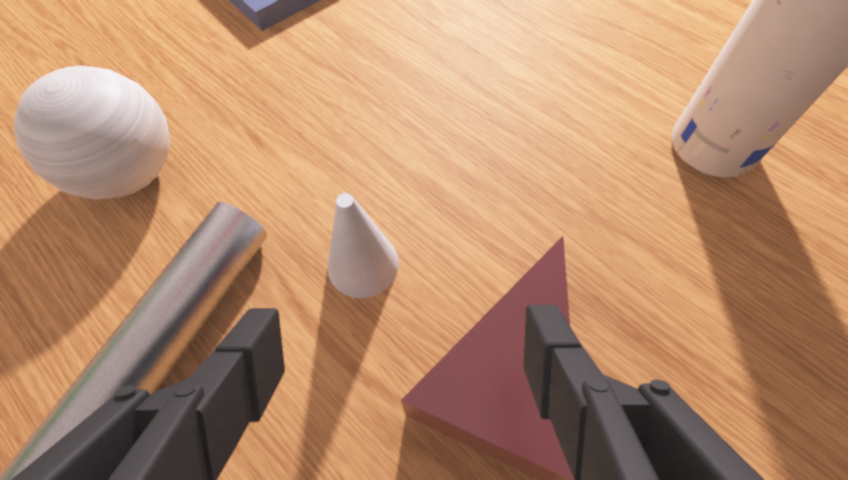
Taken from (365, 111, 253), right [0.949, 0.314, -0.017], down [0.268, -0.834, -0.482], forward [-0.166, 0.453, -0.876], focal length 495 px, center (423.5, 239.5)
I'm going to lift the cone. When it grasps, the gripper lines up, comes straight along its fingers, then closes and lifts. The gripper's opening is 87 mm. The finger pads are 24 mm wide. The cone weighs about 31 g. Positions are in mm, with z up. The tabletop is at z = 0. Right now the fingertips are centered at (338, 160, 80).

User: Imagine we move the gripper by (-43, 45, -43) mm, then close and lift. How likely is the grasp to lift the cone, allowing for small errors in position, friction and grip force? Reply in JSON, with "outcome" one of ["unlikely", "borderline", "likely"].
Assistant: {"outcome": "unlikely"}

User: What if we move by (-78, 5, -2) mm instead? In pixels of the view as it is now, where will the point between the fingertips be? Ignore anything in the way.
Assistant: (222, 269)

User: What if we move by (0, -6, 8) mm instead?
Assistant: (395, 349)

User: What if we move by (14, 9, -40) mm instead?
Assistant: (444, 359)

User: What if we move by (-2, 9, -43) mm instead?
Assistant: (410, 349)

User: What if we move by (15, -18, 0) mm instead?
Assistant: (427, 402)
